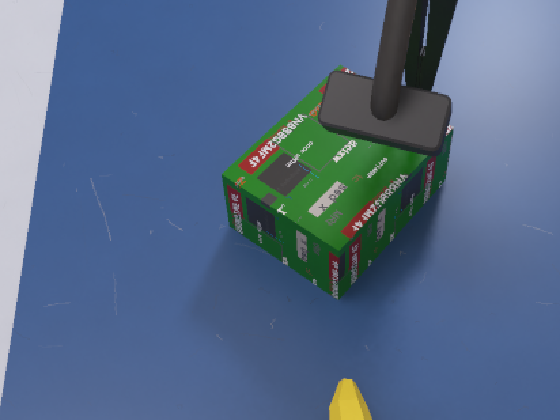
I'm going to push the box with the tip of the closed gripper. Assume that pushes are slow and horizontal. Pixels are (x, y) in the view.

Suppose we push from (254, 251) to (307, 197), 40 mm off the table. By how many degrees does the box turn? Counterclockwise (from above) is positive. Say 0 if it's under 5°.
0
